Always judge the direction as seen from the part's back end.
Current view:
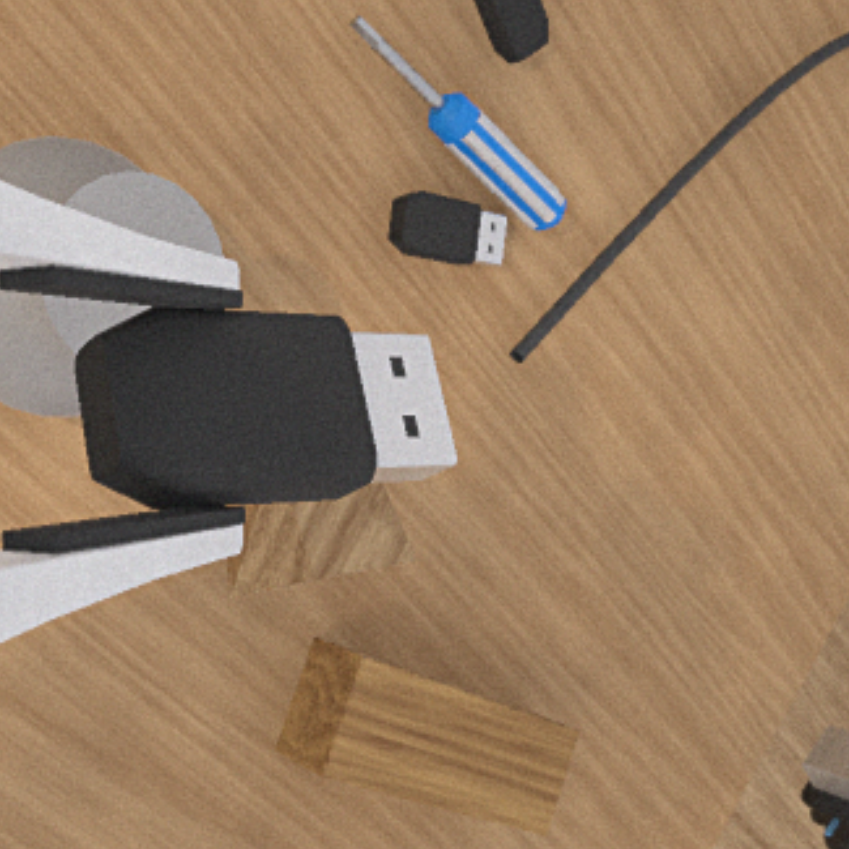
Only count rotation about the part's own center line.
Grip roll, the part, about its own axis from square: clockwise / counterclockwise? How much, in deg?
19° counterclockwise
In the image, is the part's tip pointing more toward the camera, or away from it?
away
